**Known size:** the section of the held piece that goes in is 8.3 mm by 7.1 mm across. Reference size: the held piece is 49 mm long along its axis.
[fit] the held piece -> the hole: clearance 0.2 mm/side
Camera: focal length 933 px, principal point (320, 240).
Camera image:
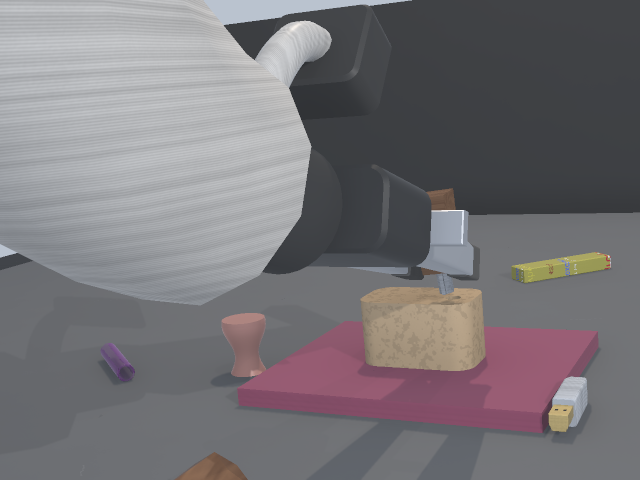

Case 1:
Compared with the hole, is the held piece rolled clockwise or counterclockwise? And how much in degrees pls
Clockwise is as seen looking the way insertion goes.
Unclear from this view: somewhere between 11 degrees clockwise and 16 degrees counterclockwise. I'd look again from closer, or from another side.
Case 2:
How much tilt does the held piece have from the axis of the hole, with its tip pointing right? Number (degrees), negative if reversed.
7
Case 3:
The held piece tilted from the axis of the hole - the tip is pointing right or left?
right
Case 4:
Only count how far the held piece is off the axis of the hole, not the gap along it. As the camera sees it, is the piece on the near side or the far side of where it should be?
the near side
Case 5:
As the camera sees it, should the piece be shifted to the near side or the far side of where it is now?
the far side
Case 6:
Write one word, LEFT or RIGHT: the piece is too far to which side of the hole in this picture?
LEFT
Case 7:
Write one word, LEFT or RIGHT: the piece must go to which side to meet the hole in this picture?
RIGHT
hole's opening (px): (453, 297)
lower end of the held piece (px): (447, 292)
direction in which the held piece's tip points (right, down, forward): [0.21, 0.96, 0.18]
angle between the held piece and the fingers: 67 degrees
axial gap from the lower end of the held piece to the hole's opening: 4.7 mm
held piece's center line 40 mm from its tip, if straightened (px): (441, 210)
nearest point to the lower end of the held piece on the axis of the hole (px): (452, 288)
